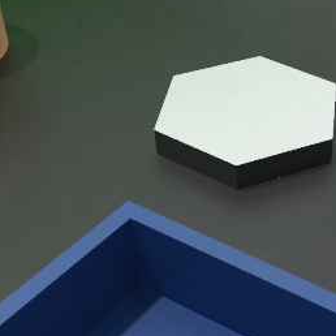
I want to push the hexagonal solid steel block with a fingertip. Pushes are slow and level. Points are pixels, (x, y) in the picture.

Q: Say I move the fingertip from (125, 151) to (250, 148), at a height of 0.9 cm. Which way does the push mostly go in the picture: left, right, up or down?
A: right

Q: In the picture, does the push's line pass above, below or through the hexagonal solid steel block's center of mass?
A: Below it

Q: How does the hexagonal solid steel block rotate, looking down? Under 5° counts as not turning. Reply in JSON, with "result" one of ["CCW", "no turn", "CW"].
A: {"result": "CCW"}
